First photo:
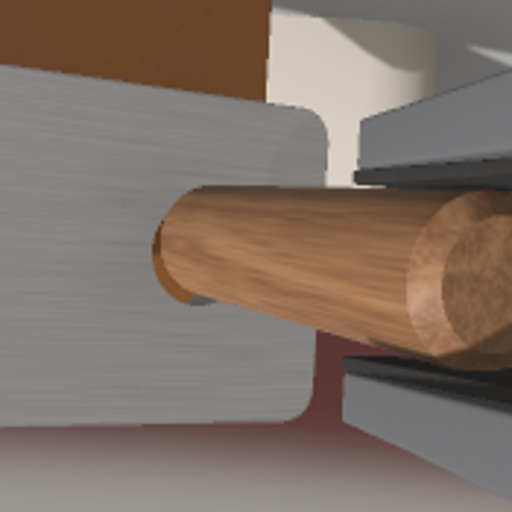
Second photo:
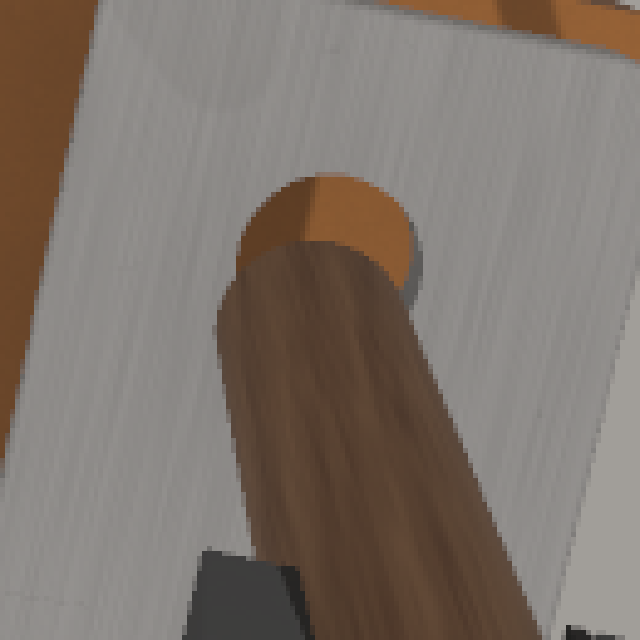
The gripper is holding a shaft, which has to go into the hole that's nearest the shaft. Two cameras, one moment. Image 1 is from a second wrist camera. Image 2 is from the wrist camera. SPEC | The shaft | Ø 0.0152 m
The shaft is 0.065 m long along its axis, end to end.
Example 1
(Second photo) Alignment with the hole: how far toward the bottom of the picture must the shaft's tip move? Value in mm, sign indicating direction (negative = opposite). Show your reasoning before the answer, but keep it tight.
Tip at [308, 321], hole at [329, 266]
Gap along the axis ≈ 7.9 mm
Pushed straight in, it lands at [299, 297]
Its miss has a component of 32.1 px toward the bottom of the picture
Scale that way ≈ 11.77 px/mm
Offset = 32.1 / 11.77 = 2.7 mm
Final answer: -2.7
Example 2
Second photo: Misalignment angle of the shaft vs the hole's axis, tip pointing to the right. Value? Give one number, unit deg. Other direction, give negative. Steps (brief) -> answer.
Tip at [308, 321]
30 mm back along its center line: [358, 491]
If it were straight, that would be at [350, 434]
The difference has a component of 9.8 px to the right
At about 15.15 px/mm, that's 9.8 / 15.15 = 0.6 mm
Its rear end leans asin(0.6 / 30) = 1° that way, so its tip points to the left
Final answer: -1
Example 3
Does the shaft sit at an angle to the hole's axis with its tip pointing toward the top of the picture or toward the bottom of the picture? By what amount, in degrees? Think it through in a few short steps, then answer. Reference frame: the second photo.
Tip at [308, 321]
30 mm back along its center line: [358, 491]
If it were straight, that would be at [350, 434]
The difference has a component of 58.0 px toward the bottom of the picture
At about 14.64 px/mm, that's 58.0 / 14.64 = 4.0 mm
Its rear end leans asin(4.0 / 30) = 8° that way, so its tip points toward the top of the picture
Final answer: up, 8°
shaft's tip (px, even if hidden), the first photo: [207, 239]
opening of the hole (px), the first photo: [199, 253]
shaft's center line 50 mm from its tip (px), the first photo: [399, 269]
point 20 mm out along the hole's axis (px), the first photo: [272, 257]
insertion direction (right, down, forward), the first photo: [-0.46, -0.04, 0.88]
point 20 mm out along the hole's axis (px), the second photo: [357, 326]
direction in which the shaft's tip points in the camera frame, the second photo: [0.03, -0.23, 0.97]
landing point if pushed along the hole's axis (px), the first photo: [181, 238]
